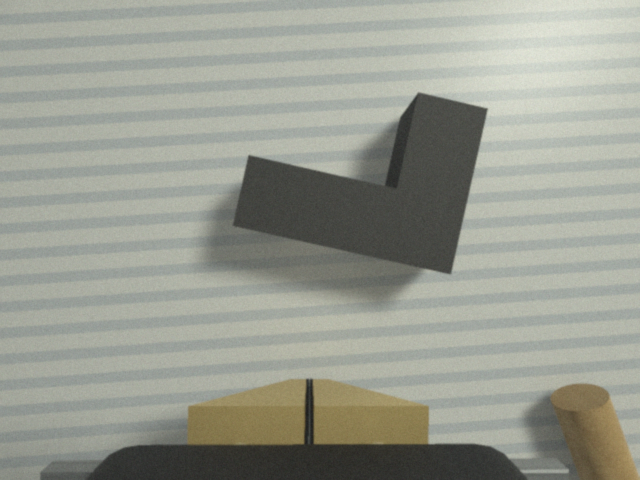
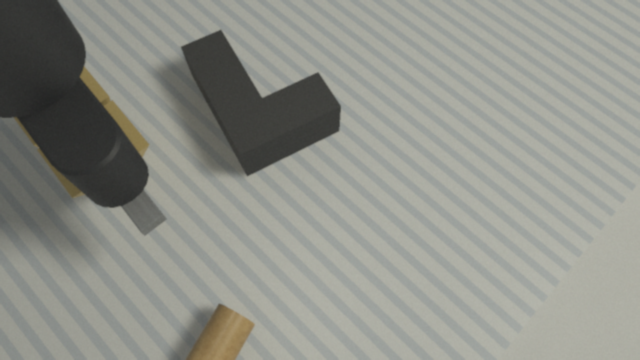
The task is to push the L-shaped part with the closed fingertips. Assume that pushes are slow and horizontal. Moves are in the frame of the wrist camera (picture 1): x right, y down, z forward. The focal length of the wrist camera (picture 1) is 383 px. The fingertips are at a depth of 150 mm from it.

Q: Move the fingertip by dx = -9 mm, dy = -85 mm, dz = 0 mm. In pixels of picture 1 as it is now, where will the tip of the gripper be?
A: (286, 180)

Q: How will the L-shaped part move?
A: It slides, and turns clockwise by about 40° (seen from above).
